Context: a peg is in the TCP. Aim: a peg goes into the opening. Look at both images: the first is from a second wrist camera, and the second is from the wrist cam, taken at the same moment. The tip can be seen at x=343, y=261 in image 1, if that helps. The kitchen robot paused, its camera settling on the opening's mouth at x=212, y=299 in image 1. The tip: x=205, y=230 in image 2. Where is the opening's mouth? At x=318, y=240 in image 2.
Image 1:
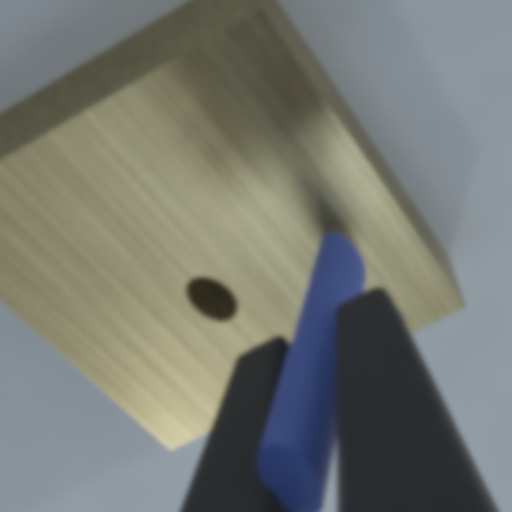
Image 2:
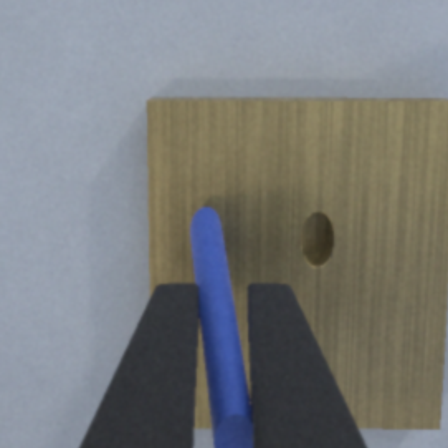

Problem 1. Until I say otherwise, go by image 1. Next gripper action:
Tilt the peg's tail end 13.2° to the right and 17.2° further from the camera, pivoting on its tip. Move the peg 21.2 mm to the left and 6.6 mm further from the camera. Then slide it straight in.
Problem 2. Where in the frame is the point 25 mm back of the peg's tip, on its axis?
x=323, y=343
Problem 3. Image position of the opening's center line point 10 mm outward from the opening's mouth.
x=216, y=344
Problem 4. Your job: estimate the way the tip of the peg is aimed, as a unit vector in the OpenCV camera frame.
[0.12, -0.44, 0.89]
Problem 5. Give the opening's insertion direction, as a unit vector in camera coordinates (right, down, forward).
[-0.14, -0.66, 0.74]
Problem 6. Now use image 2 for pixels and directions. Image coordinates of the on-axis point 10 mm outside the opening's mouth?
x=323, y=251
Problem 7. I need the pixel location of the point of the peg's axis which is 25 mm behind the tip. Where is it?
x=216, y=310
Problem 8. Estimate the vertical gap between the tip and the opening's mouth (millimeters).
3.2 mm
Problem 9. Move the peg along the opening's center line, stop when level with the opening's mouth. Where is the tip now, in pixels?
x=206, y=227
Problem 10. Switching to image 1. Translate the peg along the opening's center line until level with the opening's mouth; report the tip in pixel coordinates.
x=339, y=247
